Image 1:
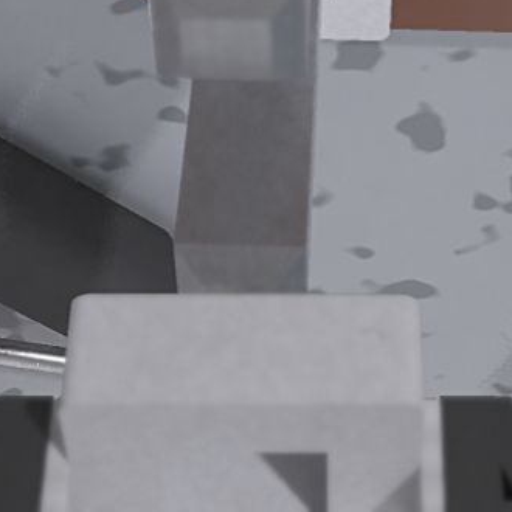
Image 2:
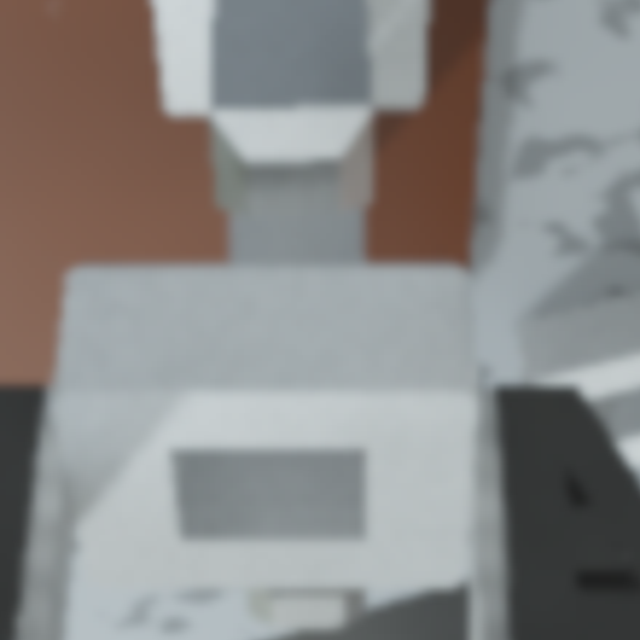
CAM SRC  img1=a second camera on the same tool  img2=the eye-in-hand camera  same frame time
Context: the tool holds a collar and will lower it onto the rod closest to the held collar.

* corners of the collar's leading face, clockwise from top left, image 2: (66, 262), (471, 262), (456, 463), (100, 463)
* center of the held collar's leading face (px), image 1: (249, 383)
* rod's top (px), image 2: (294, 186)
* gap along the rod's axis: 8.8 mm
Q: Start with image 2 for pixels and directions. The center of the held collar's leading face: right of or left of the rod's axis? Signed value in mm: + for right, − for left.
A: -1.3
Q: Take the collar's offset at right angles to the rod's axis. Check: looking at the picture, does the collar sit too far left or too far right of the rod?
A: Too far left
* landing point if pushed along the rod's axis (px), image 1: (257, 268)
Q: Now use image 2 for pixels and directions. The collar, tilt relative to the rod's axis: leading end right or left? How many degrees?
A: right, 2°
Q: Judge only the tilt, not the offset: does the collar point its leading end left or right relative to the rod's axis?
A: right
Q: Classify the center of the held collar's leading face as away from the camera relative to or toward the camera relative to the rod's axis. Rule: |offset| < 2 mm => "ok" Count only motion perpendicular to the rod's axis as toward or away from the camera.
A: away
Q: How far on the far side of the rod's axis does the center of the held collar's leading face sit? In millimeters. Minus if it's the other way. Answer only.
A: 4.8
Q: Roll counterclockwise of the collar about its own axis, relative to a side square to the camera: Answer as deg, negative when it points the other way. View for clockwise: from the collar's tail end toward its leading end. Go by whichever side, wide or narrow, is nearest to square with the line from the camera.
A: 2
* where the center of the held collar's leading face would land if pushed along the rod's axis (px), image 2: (272, 235)
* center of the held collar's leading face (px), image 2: (274, 369)
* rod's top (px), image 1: (239, 307)
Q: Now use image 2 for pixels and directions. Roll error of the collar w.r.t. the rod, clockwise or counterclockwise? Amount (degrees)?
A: 0°
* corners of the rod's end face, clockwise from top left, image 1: (200, 284), (276, 286), (278, 328), (204, 326)
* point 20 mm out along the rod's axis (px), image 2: (301, 517)
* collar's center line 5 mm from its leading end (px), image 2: (271, 452)
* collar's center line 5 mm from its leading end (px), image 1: (247, 454)
